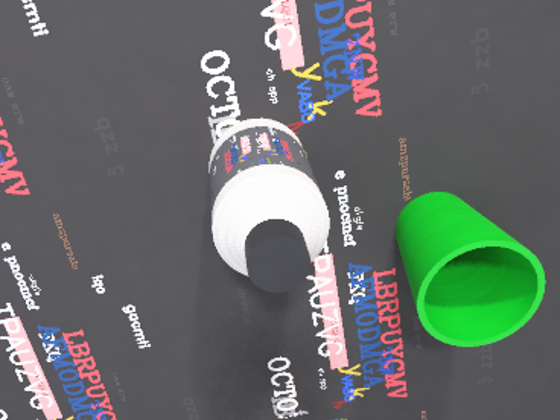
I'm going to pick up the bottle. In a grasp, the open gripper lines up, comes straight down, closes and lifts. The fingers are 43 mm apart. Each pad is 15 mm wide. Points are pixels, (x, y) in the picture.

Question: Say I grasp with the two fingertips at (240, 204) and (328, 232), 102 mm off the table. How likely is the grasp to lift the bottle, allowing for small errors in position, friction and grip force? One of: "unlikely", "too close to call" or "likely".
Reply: too close to call
